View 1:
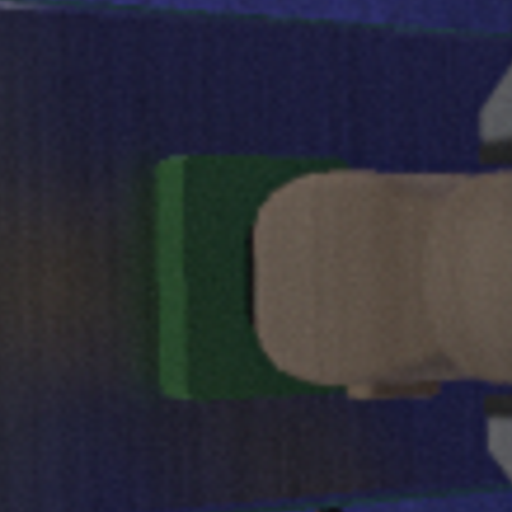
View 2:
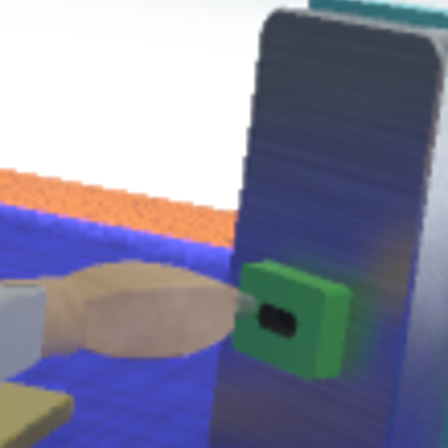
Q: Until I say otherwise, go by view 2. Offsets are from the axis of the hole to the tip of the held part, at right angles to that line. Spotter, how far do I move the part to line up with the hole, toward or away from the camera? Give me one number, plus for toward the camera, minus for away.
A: -1.0 mm
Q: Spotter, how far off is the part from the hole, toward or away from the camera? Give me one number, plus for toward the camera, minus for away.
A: +1.0 mm
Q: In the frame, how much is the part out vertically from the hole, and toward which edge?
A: 3.6 mm, toward the top edge
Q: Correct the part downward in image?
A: Yes
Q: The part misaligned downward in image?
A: No
